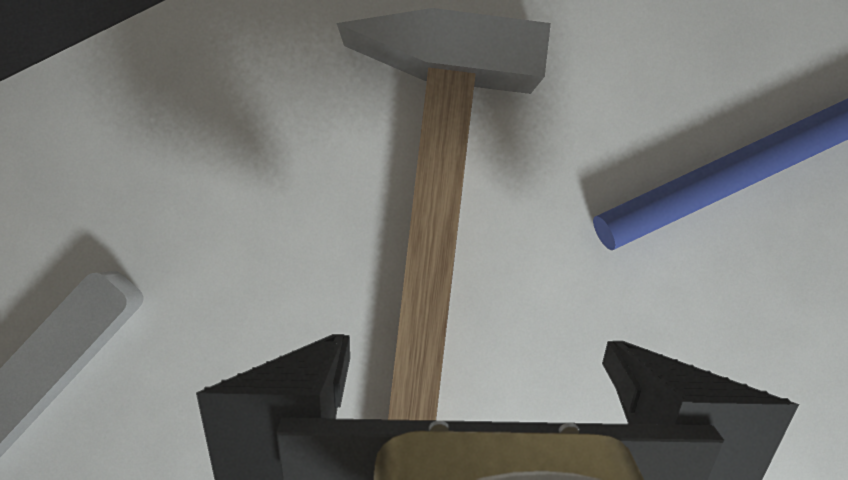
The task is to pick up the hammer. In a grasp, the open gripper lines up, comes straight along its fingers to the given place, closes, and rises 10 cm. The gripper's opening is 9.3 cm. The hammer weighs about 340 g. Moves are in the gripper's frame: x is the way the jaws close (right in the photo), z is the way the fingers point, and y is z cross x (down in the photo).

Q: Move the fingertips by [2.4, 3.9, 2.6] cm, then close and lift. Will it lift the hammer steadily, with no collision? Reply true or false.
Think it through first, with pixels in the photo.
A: Open fingertips: [414, 381] and [619, 385]
Their height above the table: 1.2 cm
Way in: a finger hits the hammer at [409, 403].
Answer: false

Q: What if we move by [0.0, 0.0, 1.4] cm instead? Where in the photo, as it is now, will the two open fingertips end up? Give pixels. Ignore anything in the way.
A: [354, 324] and [591, 329]

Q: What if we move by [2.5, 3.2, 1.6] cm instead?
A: [417, 384] and [633, 388]

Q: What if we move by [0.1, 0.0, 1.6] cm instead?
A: [358, 321] and [592, 326]
